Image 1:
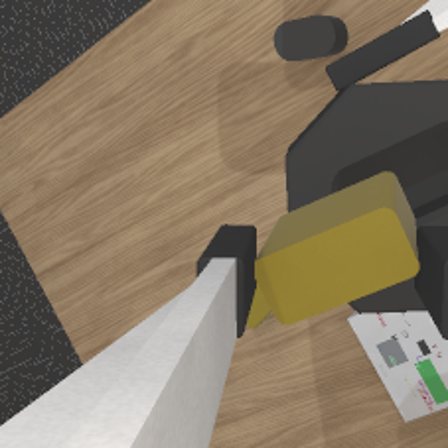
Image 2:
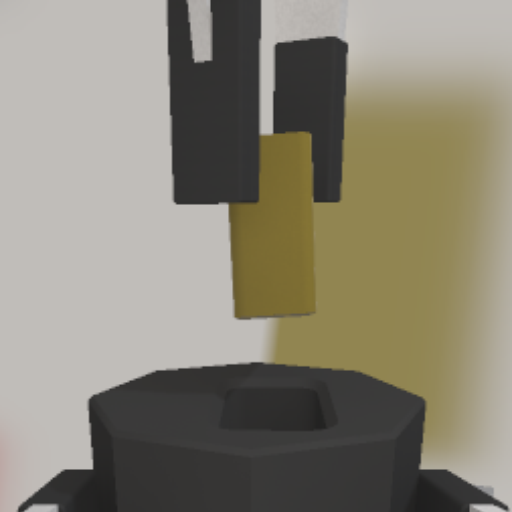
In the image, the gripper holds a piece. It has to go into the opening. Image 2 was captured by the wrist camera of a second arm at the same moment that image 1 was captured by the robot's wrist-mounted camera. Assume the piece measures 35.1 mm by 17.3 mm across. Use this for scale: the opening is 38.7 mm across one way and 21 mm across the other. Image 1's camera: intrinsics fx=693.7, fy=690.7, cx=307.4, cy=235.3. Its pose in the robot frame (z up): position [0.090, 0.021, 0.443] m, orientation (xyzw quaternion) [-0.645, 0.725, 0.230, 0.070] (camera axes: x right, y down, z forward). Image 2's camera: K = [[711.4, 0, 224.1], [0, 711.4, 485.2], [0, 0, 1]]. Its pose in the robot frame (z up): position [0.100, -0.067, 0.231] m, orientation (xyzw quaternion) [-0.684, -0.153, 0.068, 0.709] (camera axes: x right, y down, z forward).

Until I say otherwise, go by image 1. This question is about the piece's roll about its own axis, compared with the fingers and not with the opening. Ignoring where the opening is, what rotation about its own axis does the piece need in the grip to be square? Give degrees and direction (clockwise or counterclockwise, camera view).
26.2° clockwise
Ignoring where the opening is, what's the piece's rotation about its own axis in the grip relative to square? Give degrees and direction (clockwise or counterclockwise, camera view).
26.2° counterclockwise
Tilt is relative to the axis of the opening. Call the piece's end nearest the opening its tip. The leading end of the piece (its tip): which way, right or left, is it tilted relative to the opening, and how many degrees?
Right, 7.0°
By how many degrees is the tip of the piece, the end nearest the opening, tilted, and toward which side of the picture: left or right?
7.0° to the right
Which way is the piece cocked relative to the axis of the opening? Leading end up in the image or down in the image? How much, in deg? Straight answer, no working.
6.9 degrees up
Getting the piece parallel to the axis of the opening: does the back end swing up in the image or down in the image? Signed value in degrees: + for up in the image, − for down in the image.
6.9
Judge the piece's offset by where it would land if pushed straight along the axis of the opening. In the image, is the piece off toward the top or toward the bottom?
Bottom
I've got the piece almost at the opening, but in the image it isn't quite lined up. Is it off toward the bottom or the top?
bottom
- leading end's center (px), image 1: (345, 222)
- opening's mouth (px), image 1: (410, 184)
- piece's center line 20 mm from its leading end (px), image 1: (339, 247)
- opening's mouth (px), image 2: (272, 400)
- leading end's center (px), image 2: (274, 316)
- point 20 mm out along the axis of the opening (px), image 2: (273, 303)
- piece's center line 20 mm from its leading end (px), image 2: (270, 225)
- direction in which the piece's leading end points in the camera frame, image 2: [0.06, 0.98, 0.21]
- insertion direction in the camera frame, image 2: [0.01, 0.93, 0.37]
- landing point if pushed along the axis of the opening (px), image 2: (273, 377)
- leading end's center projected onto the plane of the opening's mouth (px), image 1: (342, 213)
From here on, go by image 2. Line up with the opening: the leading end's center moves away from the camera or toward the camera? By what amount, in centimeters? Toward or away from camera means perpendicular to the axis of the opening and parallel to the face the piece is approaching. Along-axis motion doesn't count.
2.11 cm toward
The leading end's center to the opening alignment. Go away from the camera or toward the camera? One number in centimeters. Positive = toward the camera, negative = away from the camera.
2.11
